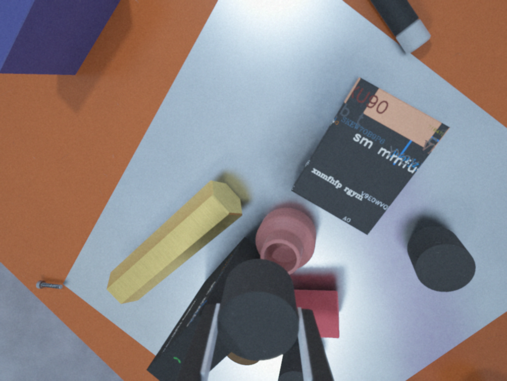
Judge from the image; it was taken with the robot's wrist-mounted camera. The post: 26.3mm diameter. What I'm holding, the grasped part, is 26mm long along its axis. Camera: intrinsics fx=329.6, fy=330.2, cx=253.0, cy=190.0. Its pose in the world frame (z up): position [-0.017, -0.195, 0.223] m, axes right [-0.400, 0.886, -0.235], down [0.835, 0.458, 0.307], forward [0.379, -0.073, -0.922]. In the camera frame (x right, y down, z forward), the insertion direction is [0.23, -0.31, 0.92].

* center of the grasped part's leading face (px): [259, 289]
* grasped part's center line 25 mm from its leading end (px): [257, 325]
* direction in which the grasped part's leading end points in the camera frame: [0.04, -0.28, 0.96]
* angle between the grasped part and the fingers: 0°
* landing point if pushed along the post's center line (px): [278, 237]
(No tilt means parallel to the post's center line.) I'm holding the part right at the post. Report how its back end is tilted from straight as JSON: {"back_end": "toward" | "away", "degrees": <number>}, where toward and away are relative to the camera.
{"back_end": "toward", "degrees": 5}
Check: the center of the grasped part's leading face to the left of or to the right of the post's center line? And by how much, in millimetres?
left, 5.1 mm
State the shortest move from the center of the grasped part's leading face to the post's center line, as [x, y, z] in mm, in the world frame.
[12.8, 7.1, 0.0]
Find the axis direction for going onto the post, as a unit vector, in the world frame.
[0.00, 0.00, -1.00]
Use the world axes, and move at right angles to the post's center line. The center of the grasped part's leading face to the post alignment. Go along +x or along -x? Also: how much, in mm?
+x, 12.8 mm
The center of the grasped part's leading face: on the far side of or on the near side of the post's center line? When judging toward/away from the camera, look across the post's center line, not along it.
near side
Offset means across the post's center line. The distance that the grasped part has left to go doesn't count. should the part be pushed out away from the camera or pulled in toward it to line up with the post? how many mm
pushed out away from the camera, 13.8 mm
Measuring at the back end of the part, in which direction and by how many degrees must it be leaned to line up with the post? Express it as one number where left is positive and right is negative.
+10°
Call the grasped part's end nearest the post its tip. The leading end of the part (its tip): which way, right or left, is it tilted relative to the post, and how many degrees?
Left, 10°
